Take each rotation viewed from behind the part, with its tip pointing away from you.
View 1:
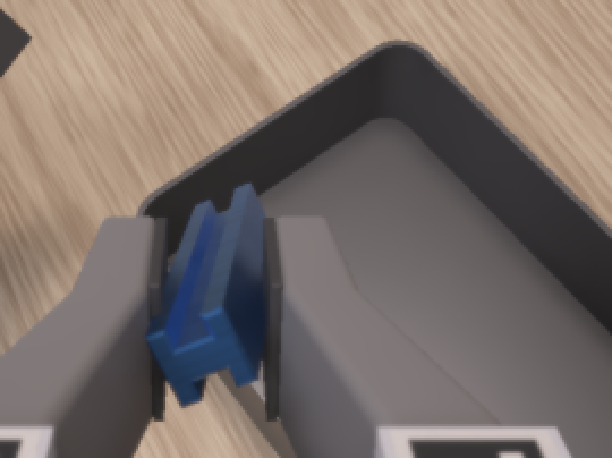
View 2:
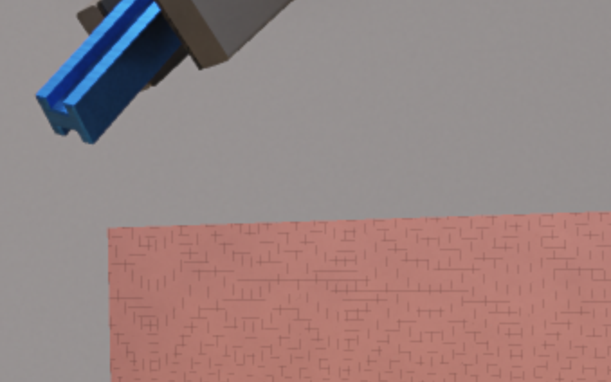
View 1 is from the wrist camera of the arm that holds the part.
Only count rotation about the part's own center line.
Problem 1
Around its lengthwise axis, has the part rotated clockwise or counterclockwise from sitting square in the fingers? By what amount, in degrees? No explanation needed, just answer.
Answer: Counterclockwise, 25.3°
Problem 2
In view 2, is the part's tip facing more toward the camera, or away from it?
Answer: Toward
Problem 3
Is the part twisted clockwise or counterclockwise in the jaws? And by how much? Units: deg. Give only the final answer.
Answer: Counterclockwise, 25.3°
